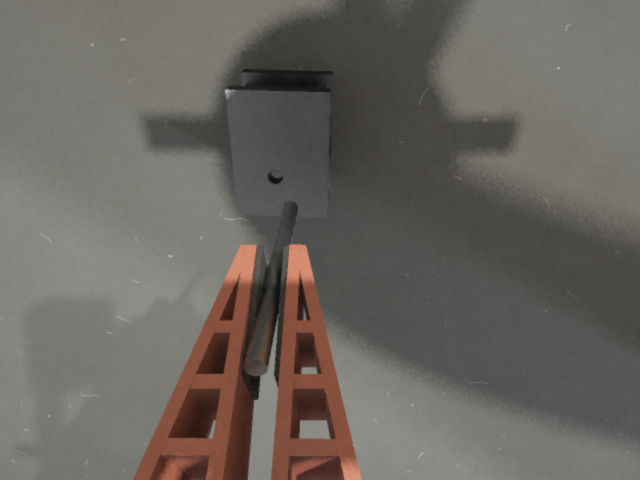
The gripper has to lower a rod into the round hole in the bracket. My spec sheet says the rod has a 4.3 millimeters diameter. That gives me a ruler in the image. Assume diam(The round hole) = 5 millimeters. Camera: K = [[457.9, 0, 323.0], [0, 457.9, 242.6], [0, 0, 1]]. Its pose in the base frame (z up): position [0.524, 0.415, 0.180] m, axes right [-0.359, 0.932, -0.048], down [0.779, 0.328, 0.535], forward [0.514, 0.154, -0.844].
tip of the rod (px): (290, 207)
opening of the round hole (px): (275, 177)
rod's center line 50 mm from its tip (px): (262, 337)
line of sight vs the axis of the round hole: 26°
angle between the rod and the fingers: 20°
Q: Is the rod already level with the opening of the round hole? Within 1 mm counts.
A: no
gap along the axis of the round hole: 36 mm
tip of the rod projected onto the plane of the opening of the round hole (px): (302, 158)
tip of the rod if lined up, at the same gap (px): (257, 230)
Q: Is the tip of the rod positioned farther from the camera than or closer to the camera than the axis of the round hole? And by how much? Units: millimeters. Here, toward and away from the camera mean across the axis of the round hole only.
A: closer, 10 mm
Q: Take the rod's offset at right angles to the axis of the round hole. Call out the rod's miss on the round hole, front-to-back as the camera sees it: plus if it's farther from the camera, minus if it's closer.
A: -10 mm
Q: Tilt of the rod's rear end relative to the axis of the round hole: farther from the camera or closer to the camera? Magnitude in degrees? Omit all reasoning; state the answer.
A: farther, 1°
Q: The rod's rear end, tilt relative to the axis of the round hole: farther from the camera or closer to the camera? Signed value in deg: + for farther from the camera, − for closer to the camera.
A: +1
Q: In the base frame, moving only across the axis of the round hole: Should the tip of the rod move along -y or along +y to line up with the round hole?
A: -y
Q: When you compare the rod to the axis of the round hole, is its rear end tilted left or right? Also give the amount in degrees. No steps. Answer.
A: 0°
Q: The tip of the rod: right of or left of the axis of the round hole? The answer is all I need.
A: right
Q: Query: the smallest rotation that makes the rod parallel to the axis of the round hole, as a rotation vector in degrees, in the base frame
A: [0, -1, 0]
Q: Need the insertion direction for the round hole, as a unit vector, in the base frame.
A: [0.00, 0.00, -1.00]
